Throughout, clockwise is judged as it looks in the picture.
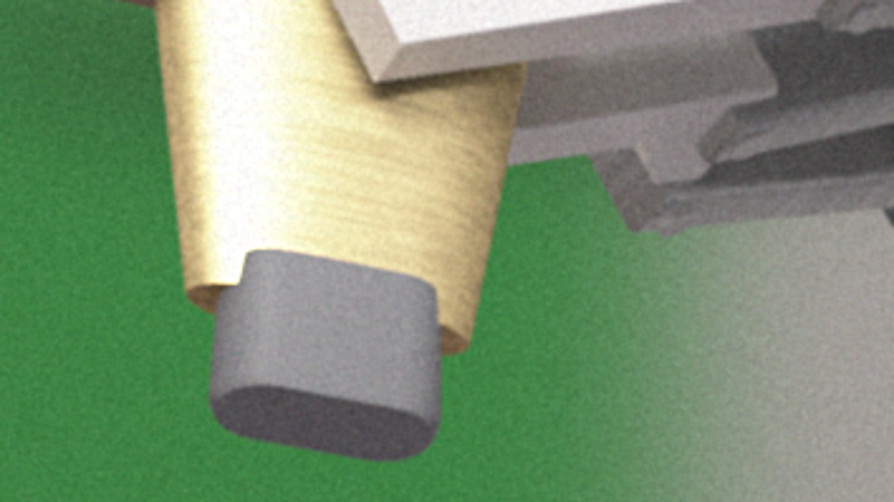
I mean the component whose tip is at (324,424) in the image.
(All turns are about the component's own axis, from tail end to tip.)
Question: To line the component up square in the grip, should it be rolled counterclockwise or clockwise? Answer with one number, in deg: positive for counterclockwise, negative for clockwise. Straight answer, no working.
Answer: -6
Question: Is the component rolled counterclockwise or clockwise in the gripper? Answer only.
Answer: counterclockwise
